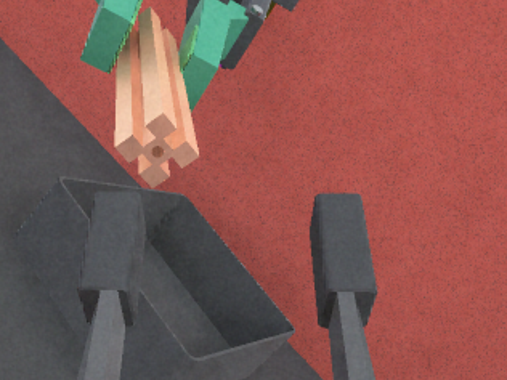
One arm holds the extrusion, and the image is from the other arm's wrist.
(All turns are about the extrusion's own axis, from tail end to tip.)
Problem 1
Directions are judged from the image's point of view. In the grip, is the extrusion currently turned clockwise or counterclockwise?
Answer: clockwise
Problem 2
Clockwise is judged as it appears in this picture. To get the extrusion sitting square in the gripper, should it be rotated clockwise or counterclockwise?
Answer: counterclockwise
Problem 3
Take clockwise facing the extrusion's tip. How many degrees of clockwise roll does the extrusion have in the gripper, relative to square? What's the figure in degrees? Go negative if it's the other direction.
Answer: 27
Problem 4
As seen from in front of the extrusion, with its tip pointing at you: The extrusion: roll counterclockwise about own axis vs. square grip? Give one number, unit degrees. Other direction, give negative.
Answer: -27
